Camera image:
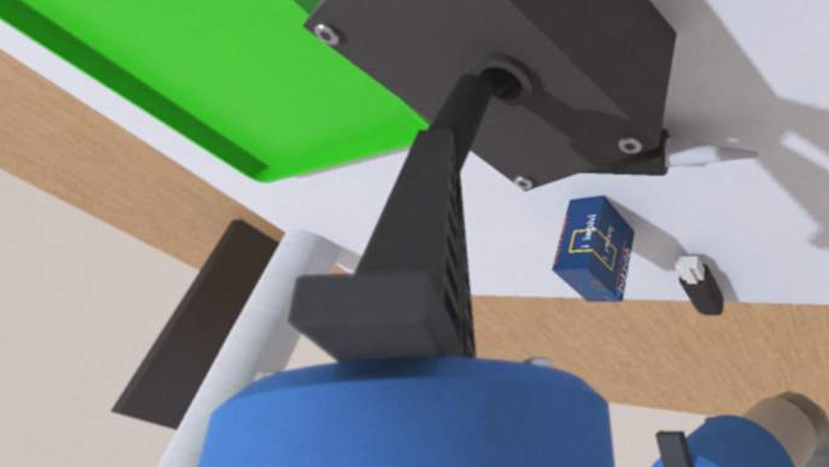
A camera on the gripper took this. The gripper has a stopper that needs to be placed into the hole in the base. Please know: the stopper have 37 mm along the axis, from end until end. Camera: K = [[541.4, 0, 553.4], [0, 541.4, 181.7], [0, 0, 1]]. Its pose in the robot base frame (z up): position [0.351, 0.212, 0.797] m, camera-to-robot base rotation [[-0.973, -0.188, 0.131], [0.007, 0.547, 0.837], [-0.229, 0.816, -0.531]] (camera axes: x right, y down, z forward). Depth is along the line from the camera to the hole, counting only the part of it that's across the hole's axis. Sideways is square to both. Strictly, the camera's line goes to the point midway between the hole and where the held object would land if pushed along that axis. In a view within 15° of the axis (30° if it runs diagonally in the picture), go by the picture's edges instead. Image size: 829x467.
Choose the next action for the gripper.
Swing the stopper's back end 3° to the right and 2° toward the viewer, pivoting on its tip. Shift the stopper 5 mm to the right. Then push it straight in.
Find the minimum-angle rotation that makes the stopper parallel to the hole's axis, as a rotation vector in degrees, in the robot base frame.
[1, -4, 0]
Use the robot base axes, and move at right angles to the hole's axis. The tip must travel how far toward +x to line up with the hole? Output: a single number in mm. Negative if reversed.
-5
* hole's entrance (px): x=500, y=84
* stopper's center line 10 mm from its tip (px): x=460, y=116
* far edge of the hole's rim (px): x=494, y=97
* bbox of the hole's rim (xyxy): [478, 67, 522, 99]
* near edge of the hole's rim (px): x=506, y=69
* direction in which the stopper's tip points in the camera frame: [0.29, -0.81, 0.51]
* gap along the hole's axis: 4 mm
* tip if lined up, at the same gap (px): x=495, y=96
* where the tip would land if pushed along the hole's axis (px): x=480, y=74
